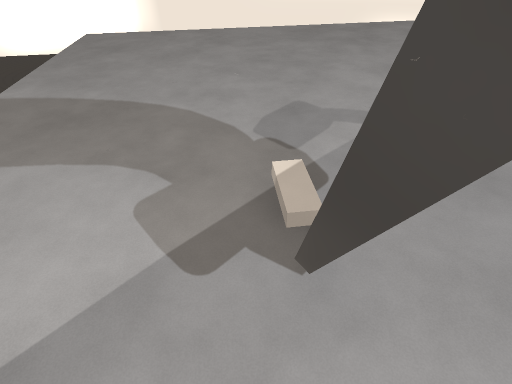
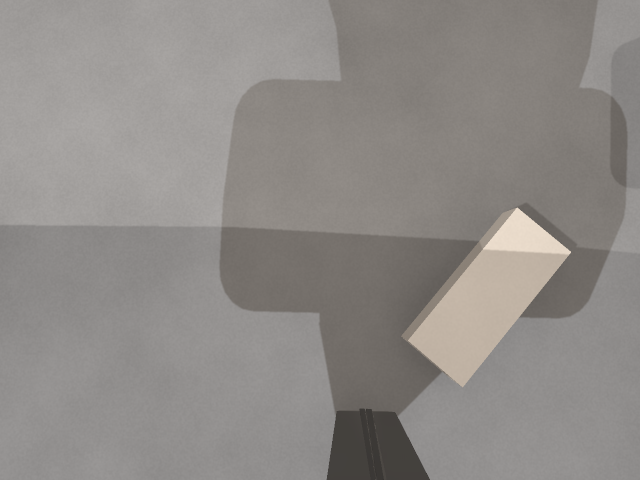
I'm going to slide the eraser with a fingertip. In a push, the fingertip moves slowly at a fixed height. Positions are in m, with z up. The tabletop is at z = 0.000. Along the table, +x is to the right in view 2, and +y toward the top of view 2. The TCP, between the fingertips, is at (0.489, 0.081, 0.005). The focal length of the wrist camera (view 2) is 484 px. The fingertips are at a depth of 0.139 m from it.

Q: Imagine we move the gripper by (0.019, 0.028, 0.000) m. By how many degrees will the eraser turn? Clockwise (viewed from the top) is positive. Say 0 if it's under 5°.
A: 6
